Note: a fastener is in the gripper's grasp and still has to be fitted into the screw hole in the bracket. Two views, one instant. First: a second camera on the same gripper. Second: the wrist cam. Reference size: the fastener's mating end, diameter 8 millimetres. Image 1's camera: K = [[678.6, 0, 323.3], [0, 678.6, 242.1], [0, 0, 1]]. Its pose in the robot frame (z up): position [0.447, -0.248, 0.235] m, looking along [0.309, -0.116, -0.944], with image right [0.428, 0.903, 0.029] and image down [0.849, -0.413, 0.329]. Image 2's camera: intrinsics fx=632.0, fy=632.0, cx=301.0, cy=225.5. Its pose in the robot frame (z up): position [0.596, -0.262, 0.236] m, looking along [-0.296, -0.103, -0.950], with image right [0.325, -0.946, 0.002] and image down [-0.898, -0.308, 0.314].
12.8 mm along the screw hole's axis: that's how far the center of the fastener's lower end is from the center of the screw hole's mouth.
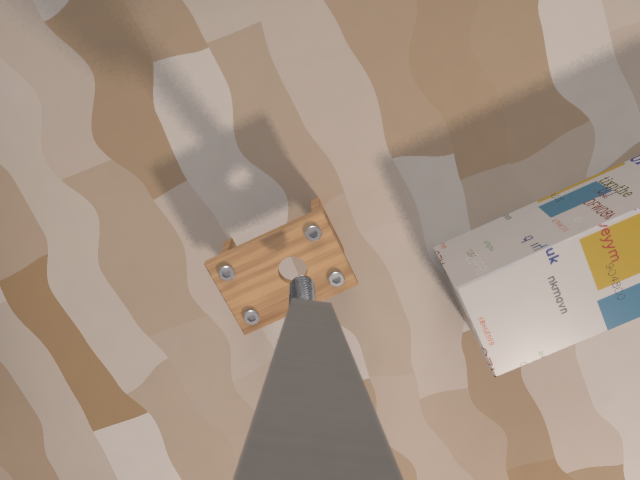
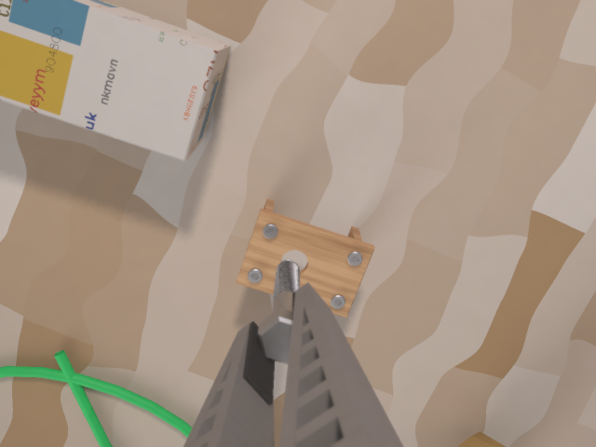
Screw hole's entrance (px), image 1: (292, 270)
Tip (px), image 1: (302, 286)
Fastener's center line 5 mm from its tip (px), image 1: (302, 293)
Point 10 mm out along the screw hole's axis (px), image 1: (292, 282)
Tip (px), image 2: (288, 270)
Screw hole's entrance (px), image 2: (294, 262)
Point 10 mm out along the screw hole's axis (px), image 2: (294, 273)
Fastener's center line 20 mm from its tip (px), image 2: (286, 295)
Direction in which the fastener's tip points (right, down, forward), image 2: [0.00, -0.31, 0.95]
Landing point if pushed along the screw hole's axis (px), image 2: (288, 256)
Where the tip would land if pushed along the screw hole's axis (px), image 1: (302, 271)
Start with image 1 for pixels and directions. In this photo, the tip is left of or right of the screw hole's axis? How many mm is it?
3.1 mm right
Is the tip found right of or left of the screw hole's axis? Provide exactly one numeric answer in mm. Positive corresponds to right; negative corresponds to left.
3.1
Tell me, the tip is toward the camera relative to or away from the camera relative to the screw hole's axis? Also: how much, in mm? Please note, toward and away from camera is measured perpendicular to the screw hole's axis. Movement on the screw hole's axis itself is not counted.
0.2 mm away
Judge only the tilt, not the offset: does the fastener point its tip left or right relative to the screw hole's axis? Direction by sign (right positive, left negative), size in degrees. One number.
0
